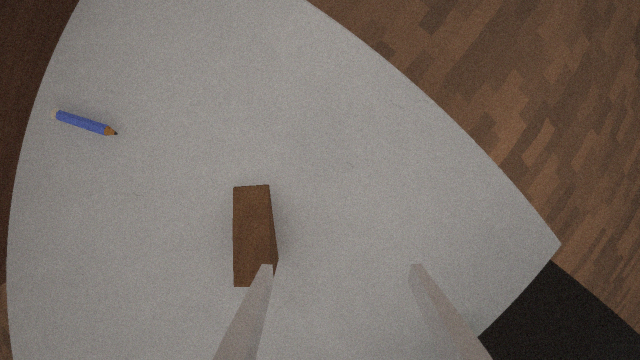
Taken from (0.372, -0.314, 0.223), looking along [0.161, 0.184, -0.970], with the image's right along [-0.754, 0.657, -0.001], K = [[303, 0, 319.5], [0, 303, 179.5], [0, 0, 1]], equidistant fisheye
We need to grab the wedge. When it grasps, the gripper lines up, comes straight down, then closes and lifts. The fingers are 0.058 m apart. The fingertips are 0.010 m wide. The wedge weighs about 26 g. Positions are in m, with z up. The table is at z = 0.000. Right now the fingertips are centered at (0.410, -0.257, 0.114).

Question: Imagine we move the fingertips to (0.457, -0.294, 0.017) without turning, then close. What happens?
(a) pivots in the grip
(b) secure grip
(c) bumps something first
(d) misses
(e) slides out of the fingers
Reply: d
